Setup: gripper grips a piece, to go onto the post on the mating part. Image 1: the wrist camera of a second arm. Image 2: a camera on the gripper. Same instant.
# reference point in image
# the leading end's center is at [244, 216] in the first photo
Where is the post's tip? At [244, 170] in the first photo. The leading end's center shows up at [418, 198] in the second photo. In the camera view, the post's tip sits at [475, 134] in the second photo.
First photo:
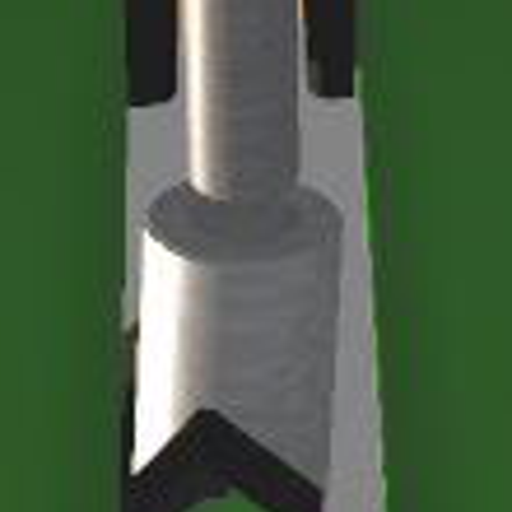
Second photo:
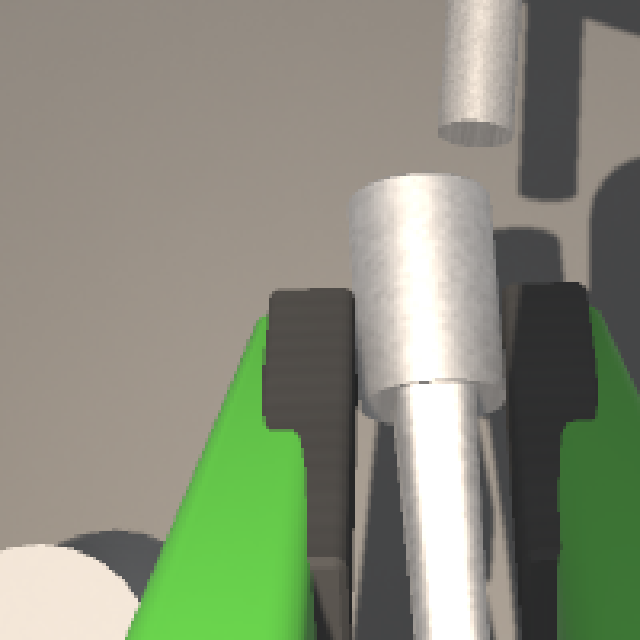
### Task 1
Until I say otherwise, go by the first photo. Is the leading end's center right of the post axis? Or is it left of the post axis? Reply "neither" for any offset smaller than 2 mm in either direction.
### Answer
neither
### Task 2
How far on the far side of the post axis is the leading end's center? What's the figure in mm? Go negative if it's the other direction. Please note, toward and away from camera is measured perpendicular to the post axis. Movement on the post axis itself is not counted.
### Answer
+4.1
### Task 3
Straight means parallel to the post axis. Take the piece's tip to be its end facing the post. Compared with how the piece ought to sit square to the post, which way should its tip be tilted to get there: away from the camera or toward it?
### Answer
Toward it
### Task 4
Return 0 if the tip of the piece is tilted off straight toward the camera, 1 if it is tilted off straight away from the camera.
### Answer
1
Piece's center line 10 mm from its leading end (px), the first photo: [236, 377]
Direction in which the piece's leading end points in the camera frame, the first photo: [0.06, -0.97, -0.24]
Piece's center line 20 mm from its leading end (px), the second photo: [437, 445]
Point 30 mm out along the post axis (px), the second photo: [450, 509]
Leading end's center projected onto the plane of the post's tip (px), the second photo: [423, 129]
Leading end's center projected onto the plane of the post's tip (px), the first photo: [242, 127]
